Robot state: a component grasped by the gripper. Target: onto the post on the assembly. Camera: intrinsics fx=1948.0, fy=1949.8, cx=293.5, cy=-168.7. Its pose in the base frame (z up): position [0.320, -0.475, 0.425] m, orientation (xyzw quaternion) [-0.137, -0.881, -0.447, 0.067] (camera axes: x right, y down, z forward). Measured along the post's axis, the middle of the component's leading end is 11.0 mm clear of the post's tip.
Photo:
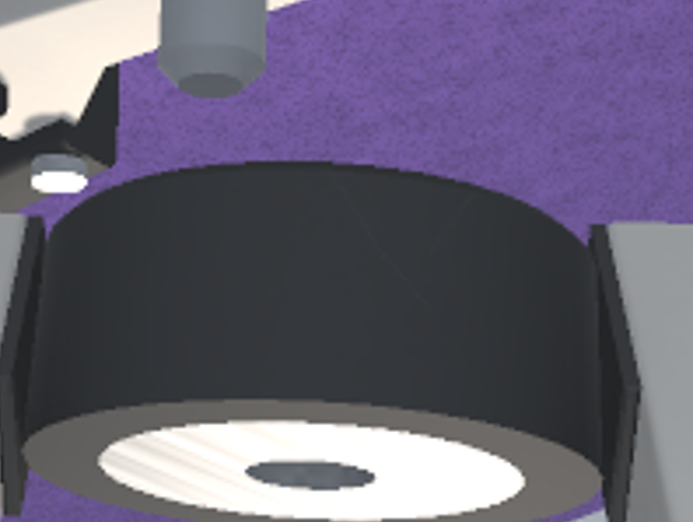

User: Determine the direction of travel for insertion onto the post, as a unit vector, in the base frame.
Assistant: [-0.27, -0.07, -0.96]
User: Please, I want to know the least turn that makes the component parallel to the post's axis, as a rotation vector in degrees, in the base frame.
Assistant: [0, -2, 0]
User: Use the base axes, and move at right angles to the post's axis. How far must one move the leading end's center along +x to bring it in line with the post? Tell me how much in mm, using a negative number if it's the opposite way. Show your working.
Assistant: Move right ≈ -7.1 mm, along [-0.95, 0.20, 0.25]
Move to the far side ≈ 0.2 mm, along [0.18, 0.98, -0.12]
x: -7.1 × -0.95 + 0.2 × 0.18 = 6.8 mm
Answer: 6.8
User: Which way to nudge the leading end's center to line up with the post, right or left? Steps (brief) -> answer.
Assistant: Leading end at (320, 255), post at (210, 85)
Gap along the axis ≈ 11.0 mm
Pushed straight on, it lands at (321, 86)
Its miss has a component of 111.0 px right
Scale that way ≈ 15.7 px/mm
Offset = 111.0 / 15.7 = 7.1 mm
Answer: left
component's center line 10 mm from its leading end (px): (313, 422)
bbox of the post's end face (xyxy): [178, 72, 242, 98]
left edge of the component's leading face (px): (48, 240)
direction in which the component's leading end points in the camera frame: [0.05, -0.86, 0.51]
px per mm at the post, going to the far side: 6.2
